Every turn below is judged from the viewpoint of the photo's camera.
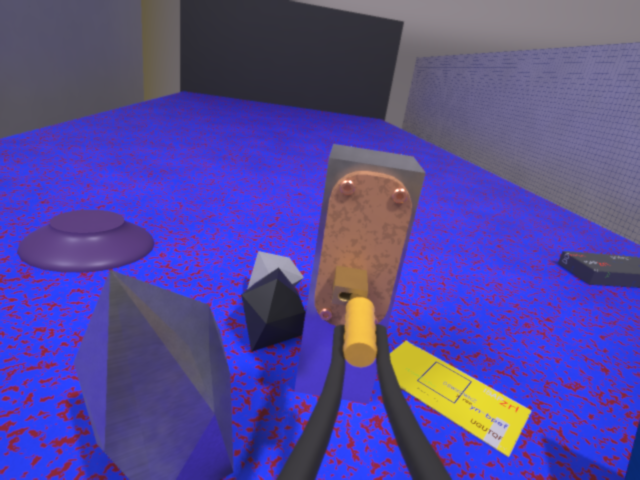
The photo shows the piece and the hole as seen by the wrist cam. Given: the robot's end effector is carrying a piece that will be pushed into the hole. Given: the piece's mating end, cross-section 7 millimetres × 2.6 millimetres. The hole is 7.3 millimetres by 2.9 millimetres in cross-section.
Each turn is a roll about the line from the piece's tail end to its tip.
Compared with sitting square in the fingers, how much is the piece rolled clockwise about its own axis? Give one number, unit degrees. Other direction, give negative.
+21
